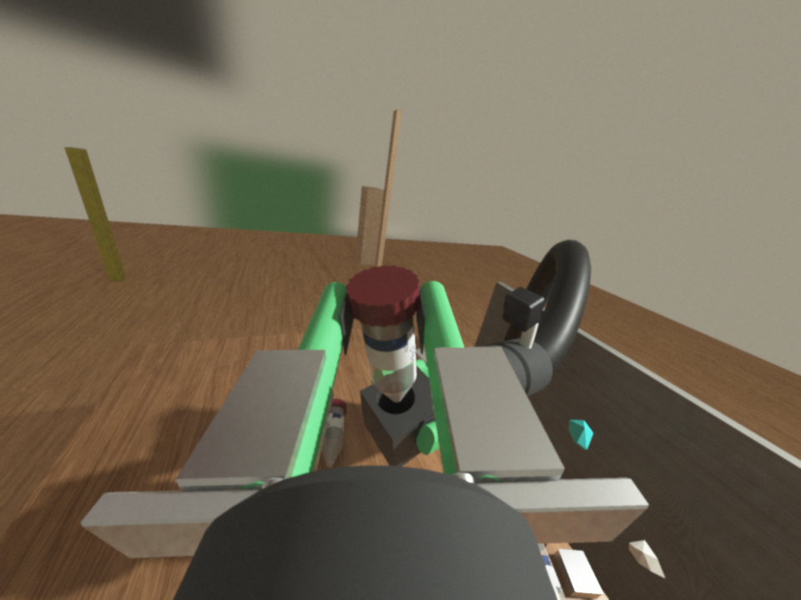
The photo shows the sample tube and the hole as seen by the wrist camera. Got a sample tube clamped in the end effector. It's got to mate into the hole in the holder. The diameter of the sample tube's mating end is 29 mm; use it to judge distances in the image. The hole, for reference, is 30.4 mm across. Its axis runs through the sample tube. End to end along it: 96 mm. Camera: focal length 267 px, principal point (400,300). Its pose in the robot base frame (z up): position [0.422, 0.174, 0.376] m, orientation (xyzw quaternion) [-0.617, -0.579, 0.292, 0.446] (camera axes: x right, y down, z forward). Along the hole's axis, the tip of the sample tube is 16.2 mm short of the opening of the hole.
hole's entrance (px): (395,396)
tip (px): (396,397)
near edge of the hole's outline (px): (395,414)
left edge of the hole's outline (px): (376,397)
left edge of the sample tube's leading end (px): (391,397)
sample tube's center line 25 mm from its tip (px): (393,375)
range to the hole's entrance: 22.1 cm
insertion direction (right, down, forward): [-0.01, 0.84, 0.55]
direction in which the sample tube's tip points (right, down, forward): [0.06, 0.80, 0.60]
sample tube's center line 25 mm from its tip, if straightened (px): (396,373)
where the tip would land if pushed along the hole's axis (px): (396,411)
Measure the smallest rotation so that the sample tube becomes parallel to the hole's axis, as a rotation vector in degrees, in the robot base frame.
[-4, -3, 0]
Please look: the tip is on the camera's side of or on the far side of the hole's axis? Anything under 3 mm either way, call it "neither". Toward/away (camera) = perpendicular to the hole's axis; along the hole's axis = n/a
camera's side
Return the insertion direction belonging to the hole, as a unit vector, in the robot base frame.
[-0.10, 0.17, -0.98]
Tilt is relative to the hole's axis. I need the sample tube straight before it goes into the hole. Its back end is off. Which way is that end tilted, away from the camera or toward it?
Toward the camera.
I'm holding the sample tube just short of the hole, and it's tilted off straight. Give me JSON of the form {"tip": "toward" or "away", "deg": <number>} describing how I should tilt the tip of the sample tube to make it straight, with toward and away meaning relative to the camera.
{"tip": "toward", "deg": 3}
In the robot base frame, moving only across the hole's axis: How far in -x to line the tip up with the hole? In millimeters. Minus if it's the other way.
12.6
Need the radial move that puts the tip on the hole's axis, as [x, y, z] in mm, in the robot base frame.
[-12.6, 0.9, 1.5]
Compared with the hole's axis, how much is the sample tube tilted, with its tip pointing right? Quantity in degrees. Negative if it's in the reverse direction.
4
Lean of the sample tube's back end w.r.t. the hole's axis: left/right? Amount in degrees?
4° left
